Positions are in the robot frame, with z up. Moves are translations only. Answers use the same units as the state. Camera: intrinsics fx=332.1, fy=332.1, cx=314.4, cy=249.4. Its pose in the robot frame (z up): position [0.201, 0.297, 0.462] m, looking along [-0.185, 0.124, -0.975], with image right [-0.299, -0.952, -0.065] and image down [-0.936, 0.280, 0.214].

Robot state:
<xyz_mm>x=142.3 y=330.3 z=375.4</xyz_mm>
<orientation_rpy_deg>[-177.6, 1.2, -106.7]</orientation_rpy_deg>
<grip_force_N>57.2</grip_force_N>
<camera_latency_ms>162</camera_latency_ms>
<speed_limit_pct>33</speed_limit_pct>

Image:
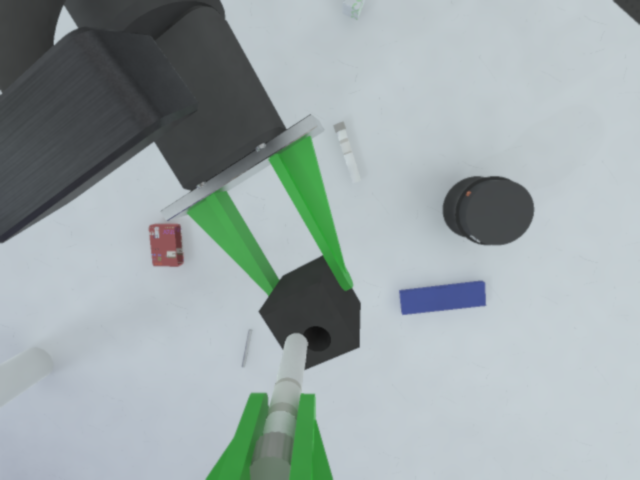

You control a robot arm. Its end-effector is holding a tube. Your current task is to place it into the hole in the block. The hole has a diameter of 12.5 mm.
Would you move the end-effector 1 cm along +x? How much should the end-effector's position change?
x=10.0 y=0.0 z=0.0
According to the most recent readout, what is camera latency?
162 ms
